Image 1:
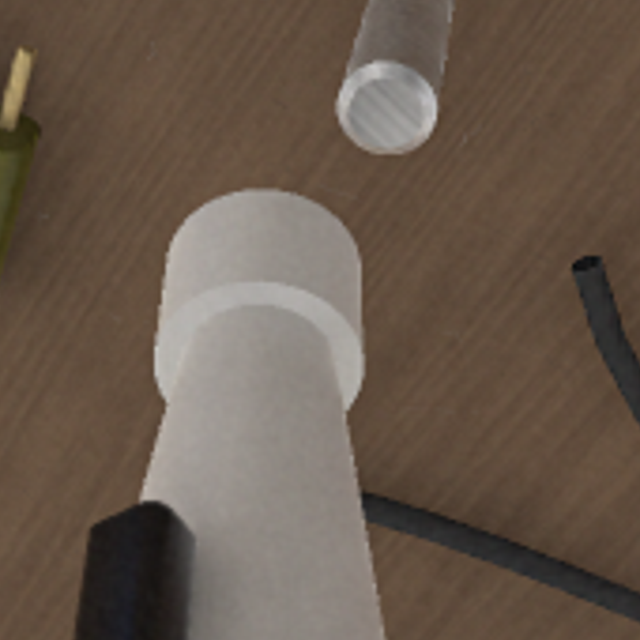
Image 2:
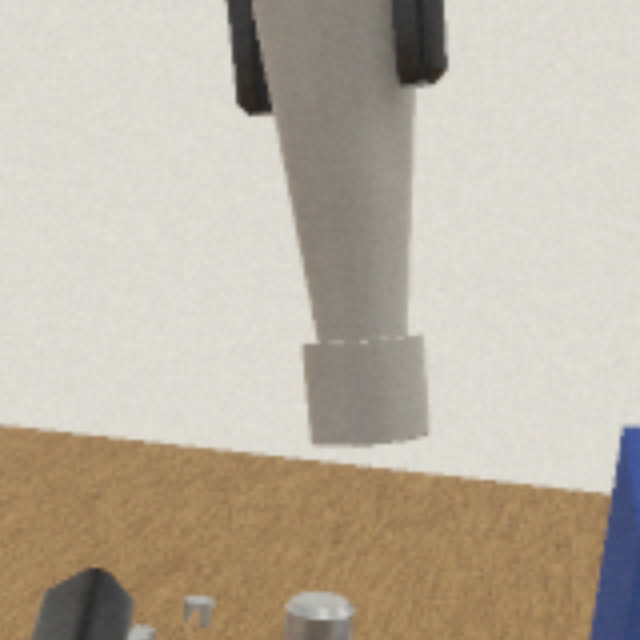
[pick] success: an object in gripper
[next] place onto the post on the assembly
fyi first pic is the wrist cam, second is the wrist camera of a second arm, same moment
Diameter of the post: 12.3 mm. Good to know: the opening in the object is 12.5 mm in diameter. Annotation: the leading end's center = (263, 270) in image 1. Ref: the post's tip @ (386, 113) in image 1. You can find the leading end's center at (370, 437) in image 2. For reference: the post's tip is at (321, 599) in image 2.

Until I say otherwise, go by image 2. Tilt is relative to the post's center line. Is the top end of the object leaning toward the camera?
No
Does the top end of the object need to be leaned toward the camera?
Yes
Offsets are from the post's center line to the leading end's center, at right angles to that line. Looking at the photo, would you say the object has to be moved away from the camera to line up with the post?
No
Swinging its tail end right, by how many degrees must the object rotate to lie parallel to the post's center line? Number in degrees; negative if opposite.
9
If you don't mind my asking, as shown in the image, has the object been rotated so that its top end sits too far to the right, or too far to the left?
Its top end sits 9° too far to the left.
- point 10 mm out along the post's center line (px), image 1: (379, 143)
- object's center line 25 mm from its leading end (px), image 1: (255, 415)
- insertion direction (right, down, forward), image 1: [0.13, -0.51, 0.85]
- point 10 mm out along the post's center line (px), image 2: (325, 545)
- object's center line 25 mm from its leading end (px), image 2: (359, 293)
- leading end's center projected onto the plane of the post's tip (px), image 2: (358, 580)
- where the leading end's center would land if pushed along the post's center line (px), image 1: (295, 176)
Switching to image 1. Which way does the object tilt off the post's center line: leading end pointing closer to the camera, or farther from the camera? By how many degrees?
7° closer
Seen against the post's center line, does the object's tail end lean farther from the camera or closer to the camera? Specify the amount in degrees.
7° farther
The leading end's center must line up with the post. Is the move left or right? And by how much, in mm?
8.6 mm right
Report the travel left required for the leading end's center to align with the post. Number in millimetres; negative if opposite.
-8.6
